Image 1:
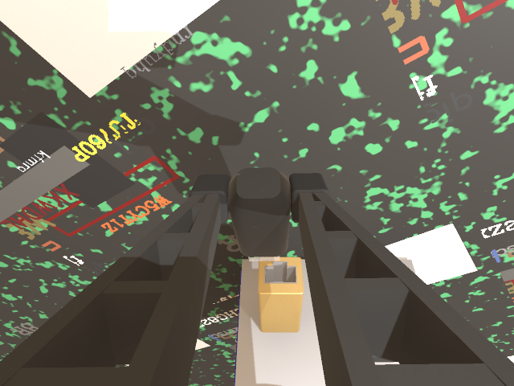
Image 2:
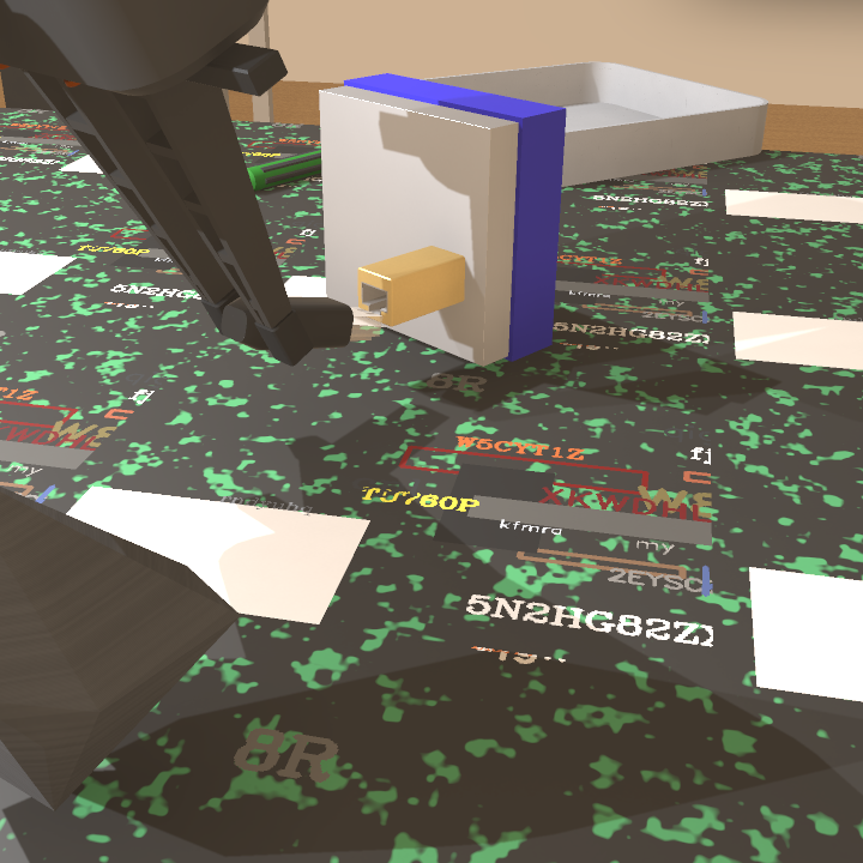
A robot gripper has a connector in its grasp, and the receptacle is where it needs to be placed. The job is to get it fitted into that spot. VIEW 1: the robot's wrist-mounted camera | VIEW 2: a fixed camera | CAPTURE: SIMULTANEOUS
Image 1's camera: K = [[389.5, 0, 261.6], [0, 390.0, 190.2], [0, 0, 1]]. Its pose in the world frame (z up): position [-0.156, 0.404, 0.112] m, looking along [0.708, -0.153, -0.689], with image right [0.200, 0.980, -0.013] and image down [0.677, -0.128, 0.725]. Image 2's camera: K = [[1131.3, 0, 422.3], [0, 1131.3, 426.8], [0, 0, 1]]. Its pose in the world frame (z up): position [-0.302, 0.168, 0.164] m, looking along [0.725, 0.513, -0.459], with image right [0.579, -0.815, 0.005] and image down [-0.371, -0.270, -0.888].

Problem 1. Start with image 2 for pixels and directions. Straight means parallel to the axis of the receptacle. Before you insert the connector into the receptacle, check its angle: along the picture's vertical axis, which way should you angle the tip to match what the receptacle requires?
Up

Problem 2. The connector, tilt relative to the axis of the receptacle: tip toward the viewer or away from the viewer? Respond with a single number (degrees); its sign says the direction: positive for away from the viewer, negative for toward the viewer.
8

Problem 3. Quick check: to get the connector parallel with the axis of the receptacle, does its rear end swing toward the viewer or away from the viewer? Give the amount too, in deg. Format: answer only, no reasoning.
away, 8°

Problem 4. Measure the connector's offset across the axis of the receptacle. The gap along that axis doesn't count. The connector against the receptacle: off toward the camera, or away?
toward the camera

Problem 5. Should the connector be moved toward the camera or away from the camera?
away from the camera
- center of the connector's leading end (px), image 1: (264, 253)
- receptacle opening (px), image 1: (280, 274)
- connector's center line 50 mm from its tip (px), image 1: (259, 191)
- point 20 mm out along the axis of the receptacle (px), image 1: (281, 244)
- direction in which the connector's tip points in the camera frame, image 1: [0.03, 0.48, 0.88]
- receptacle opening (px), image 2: (374, 297)
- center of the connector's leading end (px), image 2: (369, 321)
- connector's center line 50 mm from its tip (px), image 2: (246, 323)
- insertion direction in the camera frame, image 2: [0.72, -0.32, 0.62]
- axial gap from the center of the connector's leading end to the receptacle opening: 8 mm
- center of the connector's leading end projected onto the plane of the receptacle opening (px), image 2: (387, 315)
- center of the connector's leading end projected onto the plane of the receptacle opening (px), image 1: (264, 264)

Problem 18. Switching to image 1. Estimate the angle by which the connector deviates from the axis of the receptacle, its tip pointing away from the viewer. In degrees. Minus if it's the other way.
15
